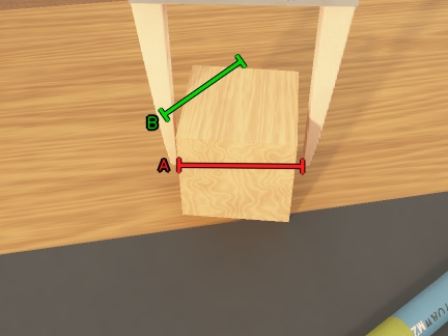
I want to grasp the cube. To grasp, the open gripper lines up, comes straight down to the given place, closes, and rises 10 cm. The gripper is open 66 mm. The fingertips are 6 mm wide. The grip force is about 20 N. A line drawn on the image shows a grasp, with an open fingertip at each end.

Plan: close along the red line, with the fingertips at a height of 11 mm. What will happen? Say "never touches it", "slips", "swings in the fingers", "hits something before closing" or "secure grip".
secure grip
